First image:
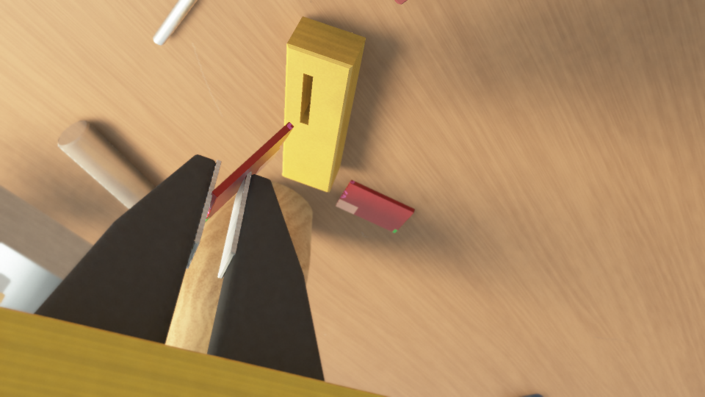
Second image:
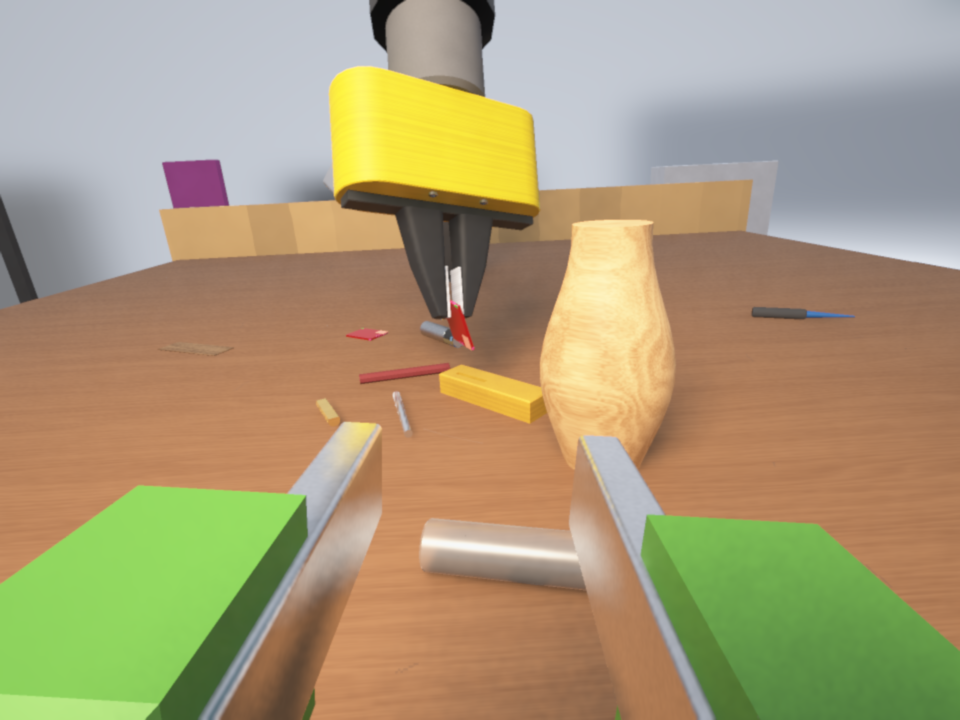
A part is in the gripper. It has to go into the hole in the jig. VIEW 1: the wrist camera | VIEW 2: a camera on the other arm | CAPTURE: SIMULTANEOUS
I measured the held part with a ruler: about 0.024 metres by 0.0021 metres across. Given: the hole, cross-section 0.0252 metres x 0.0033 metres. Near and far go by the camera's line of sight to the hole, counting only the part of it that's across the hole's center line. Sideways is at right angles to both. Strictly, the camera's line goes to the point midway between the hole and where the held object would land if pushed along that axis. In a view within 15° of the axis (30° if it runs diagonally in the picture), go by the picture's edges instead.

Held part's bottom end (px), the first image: [281, 140]
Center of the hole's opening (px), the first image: [306, 100]
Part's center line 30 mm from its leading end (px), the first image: [212, 203]
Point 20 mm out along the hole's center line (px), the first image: [283, 144]
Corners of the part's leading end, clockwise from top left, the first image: [289, 121], [294, 126], [273, 157], [269, 153]
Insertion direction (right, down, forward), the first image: [0.31, -0.80, 0.51]
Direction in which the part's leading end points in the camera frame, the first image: [0.58, -0.65, 0.49]
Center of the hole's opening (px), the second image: [471, 377]
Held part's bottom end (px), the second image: [464, 344]
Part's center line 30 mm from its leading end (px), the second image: [450, 303]
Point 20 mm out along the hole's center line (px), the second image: [469, 348]
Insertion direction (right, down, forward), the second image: [0.05, 0.94, 0.35]
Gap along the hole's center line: 2.2 cm
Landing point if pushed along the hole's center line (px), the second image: [465, 375]
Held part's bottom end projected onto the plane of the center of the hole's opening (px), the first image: [306, 91]
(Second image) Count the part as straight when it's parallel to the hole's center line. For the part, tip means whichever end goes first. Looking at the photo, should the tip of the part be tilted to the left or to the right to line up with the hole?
To the left.
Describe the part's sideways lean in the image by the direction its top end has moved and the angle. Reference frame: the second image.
Left, 13°
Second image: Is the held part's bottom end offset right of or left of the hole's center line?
Left
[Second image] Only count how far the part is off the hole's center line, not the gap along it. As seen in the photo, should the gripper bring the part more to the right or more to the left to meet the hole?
It should bring it more to the right.
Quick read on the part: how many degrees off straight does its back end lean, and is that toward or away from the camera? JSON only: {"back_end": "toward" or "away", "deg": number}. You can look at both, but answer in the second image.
{"back_end": "toward", "deg": 12}
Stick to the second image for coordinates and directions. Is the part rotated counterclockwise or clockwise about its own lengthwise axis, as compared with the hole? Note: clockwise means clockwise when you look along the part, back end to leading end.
Clockwise
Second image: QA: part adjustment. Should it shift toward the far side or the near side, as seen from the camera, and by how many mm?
Near side, 3 mm
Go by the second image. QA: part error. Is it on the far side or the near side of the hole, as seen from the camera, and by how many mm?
Far side, 3 mm
